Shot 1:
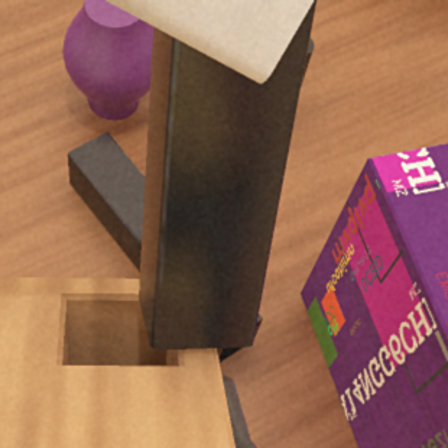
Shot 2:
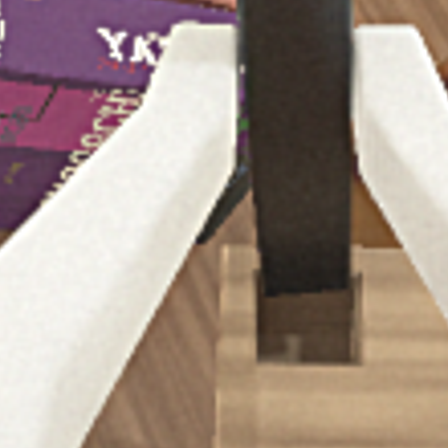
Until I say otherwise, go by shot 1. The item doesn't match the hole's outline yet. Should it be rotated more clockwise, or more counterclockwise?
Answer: It should be rotated more clockwise.

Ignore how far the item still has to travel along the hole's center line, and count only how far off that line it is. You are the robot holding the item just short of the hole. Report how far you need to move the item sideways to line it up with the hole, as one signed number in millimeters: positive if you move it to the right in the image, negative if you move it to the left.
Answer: -10.9 mm

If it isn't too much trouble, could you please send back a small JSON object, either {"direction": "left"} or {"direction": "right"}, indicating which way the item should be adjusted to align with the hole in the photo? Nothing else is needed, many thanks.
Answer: {"direction": "left"}

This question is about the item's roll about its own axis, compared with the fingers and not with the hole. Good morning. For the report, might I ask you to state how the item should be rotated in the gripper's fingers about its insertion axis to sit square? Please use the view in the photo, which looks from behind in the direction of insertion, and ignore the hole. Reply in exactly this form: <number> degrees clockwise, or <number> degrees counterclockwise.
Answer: 5 degrees clockwise

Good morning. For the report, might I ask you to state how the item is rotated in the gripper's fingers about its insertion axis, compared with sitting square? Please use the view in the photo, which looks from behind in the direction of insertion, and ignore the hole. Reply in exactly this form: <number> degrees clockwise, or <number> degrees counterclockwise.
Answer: 5 degrees counterclockwise

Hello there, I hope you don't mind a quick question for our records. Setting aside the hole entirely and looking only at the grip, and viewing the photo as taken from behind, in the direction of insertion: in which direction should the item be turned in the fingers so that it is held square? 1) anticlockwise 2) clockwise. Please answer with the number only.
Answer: 2

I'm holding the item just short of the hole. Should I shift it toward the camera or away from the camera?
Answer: I should shift it toward the camera.

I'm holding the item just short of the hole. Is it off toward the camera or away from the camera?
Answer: It's off away from the camera.

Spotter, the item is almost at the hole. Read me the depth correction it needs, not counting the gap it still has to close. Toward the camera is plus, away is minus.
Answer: +1.8 mm

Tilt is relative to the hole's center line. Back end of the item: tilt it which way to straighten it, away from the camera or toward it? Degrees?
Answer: Toward the camera, 3°
